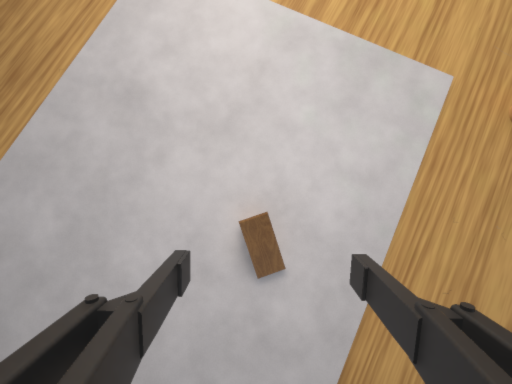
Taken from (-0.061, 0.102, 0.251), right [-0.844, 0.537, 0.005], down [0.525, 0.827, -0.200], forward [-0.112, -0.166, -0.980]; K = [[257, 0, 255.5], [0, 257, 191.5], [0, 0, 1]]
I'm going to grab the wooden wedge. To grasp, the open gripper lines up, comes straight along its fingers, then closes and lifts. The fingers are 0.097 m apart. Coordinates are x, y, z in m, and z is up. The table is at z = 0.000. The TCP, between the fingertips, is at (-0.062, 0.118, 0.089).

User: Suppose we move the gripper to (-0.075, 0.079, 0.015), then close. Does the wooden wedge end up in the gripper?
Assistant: Yes.
